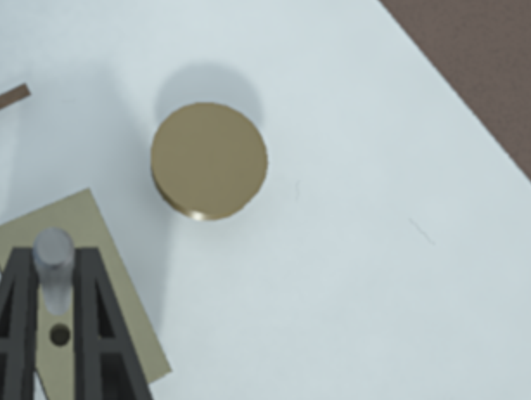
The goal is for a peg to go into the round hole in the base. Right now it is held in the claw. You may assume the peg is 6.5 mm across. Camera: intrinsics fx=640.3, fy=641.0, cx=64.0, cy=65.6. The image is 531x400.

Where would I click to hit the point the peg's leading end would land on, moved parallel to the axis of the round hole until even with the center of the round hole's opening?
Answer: (59, 323)
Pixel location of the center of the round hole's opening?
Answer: (60, 334)
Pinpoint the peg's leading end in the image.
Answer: (57, 302)
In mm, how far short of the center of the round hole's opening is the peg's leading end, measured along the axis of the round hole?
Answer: Unclear when looking along the axis: probably 49 to 74 mm. A look from the side would help.
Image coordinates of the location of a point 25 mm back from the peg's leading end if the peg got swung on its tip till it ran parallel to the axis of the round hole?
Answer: (56, 289)
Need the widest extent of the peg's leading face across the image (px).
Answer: 21
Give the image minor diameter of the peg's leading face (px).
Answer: 19
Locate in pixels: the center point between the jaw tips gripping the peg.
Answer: (55, 264)
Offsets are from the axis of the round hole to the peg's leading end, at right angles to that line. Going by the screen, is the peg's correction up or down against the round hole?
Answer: The correction is down on the screen.
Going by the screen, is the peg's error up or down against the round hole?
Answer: The error is up on the screen.
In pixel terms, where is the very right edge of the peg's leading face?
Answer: (67, 302)
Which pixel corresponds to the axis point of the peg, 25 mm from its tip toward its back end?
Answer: (56, 289)
